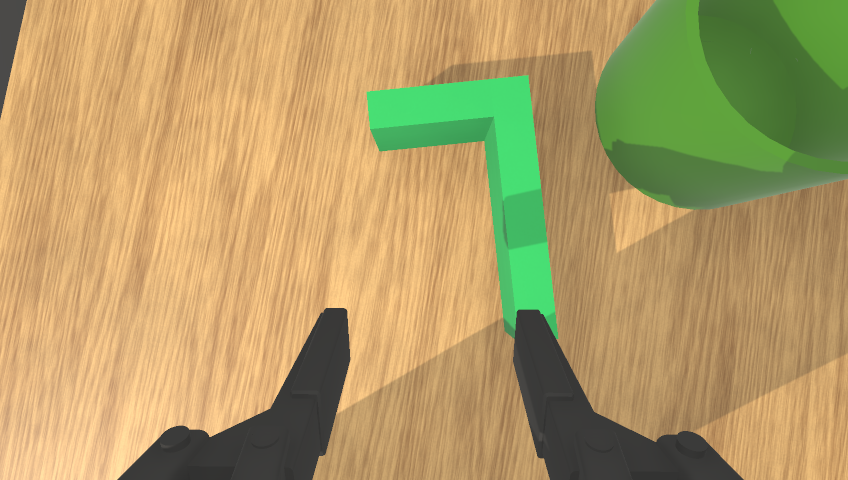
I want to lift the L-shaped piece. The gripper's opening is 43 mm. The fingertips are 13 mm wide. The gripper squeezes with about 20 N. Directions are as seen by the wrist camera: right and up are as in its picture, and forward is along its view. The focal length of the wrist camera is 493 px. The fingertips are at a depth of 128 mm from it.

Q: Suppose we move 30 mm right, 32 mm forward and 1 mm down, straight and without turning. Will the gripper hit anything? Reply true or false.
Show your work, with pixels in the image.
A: Path of the gripper's tip: (431, 335) to (522, 317)
Height above the table: 83 mm to 51 mm
Nothing is in the way.
Answer: false

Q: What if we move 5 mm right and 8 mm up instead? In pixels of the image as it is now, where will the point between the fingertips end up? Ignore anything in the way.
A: (449, 304)

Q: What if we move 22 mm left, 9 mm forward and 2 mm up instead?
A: (351, 322)

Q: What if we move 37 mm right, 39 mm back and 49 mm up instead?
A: (640, 109)

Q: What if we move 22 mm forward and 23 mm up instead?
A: (430, 245)

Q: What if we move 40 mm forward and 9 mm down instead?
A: (429, 338)

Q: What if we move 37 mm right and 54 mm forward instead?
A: (530, 307)

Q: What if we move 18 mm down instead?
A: (431, 405)
